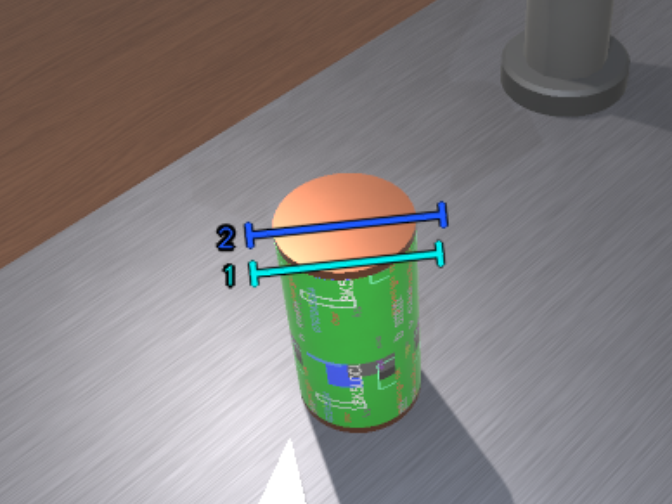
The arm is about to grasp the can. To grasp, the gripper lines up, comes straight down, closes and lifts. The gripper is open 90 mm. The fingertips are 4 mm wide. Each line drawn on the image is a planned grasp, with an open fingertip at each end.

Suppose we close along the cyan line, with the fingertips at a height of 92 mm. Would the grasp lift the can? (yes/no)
yes
